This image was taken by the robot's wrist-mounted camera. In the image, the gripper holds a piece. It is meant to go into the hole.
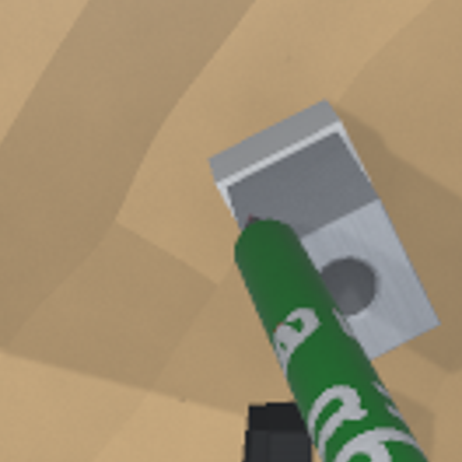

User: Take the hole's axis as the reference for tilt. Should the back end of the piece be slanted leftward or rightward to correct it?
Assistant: It should be slanted leftward.
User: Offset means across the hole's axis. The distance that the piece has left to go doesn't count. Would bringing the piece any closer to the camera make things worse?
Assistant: Yes
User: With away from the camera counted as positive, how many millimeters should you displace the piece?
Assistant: 20.1 mm
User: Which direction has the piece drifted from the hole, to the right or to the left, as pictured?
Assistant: It has drifted to the left.
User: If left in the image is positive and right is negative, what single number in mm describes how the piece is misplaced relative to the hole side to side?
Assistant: +10.4 mm
